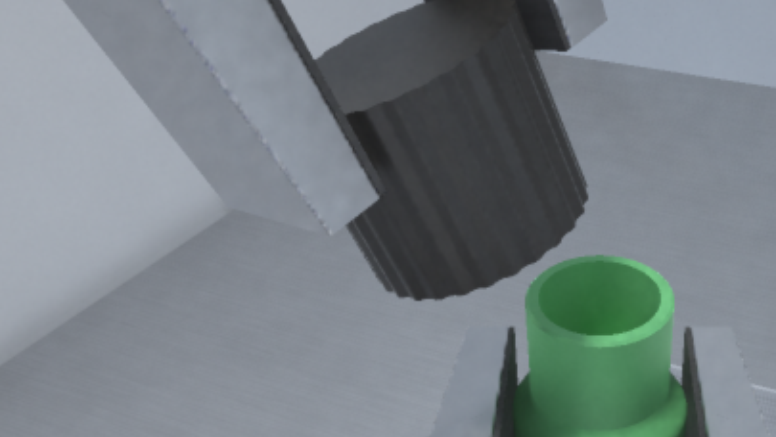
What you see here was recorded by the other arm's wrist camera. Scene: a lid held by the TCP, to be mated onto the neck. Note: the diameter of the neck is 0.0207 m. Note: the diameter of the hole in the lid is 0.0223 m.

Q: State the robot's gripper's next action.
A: Swing the lid's rear end 19° right and 3° toward the camera, pivoting on its leading end. Shift the lid 14.9 mm right and 4.7 mm away from the camera. Then guide it straight on.
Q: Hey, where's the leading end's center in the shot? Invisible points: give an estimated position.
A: [481, 227]
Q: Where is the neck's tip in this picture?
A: [599, 296]
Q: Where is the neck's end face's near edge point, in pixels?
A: [605, 342]
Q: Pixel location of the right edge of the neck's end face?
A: [671, 293]
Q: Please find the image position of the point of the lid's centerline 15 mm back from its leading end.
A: [426, 117]
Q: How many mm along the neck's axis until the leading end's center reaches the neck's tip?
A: 14.8 mm
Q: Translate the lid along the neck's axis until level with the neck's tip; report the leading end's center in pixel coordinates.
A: [490, 322]
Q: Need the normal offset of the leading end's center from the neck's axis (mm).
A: 15.6
